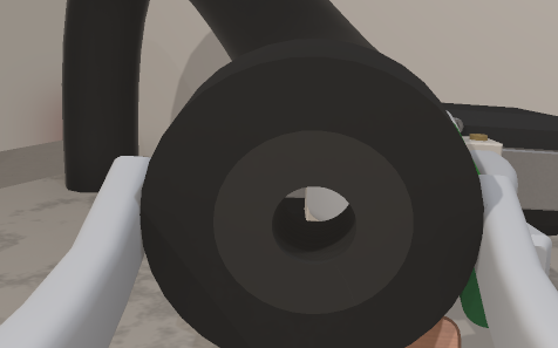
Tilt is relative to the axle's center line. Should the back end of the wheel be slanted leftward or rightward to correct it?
It should be slanted leftward.
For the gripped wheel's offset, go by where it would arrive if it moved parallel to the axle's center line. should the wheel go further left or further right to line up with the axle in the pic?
further right
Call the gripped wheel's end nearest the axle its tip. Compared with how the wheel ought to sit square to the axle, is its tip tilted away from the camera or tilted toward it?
Toward it
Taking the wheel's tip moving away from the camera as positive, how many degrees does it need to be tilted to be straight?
4°
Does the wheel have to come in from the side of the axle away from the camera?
No
